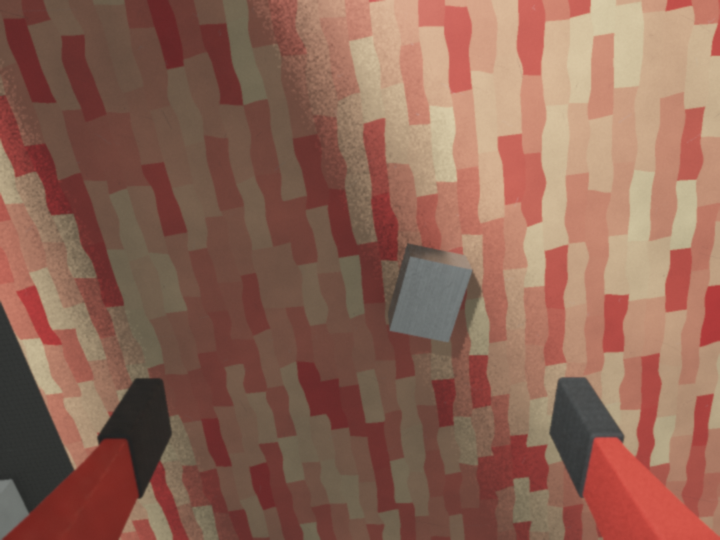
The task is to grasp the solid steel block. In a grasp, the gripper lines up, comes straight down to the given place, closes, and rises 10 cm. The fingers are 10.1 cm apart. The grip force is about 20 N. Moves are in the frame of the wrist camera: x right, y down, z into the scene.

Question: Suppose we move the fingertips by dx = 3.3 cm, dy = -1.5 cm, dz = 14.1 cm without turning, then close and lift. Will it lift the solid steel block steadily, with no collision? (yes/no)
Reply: no

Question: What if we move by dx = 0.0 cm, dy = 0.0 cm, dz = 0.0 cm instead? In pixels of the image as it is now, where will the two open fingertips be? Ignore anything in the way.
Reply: (168, 407) and (553, 406)

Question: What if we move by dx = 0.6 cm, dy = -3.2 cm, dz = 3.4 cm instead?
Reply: (223, 281) and (534, 280)

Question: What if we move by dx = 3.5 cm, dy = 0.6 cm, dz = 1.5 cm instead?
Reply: (306, 414) and (654, 413)

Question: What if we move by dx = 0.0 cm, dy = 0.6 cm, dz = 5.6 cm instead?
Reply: (221, 385) and (499, 384)

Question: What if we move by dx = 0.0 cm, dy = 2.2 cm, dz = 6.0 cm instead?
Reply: (224, 427) and (496, 427)
